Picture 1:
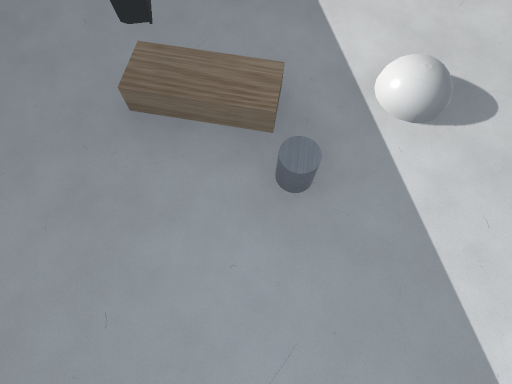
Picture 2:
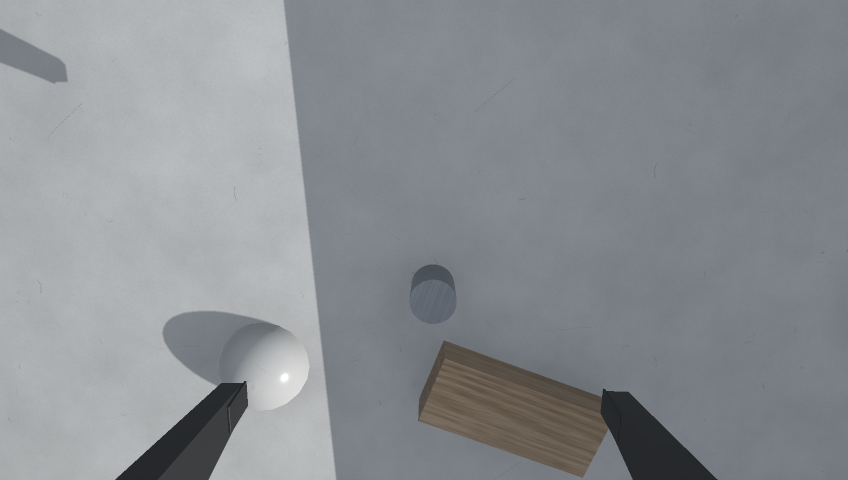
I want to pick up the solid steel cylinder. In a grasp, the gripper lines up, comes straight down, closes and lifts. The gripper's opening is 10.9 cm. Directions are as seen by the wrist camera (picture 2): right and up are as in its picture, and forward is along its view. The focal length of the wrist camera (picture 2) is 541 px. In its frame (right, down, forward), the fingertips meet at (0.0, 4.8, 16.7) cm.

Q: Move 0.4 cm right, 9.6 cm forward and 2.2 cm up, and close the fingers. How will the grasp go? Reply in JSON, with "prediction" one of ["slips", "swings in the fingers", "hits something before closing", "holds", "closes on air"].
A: {"prediction": "holds"}

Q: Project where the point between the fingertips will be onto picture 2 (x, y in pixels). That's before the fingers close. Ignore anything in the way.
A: (432, 293)
